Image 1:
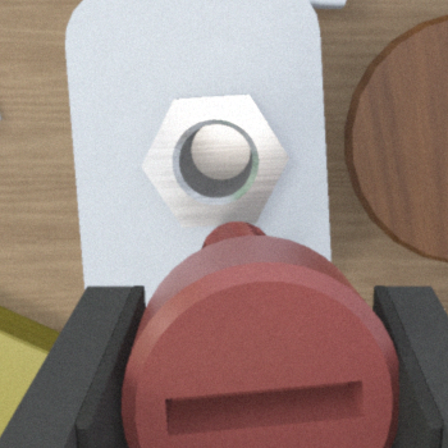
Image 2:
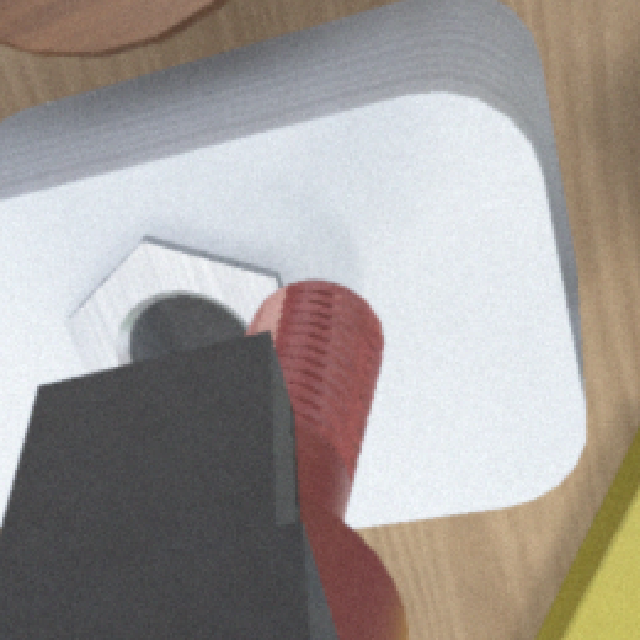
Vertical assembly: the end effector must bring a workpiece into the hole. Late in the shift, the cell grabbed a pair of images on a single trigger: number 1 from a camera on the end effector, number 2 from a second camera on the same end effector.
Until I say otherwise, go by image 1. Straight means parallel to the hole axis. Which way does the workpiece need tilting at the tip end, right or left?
Right
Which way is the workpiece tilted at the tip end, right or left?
Left
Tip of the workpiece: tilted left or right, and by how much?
Left by 3°
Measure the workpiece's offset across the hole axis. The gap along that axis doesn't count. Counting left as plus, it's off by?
-4.7 mm
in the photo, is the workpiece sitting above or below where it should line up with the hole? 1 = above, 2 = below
2
